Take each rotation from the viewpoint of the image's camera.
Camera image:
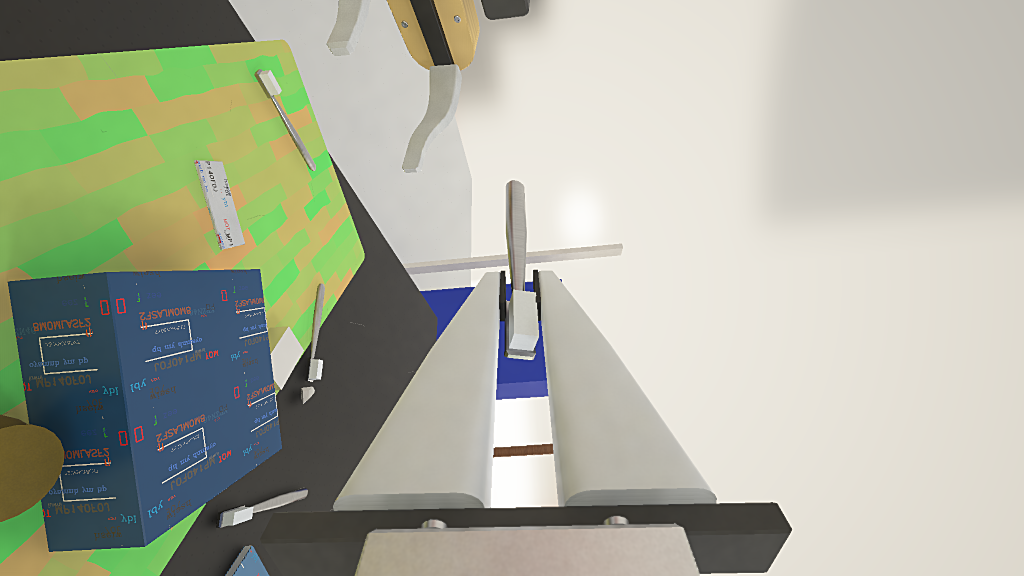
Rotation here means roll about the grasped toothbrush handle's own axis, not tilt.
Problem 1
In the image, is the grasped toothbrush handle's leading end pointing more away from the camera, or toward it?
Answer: Away
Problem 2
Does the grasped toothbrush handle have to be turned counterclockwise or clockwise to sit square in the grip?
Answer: Counterclockwise
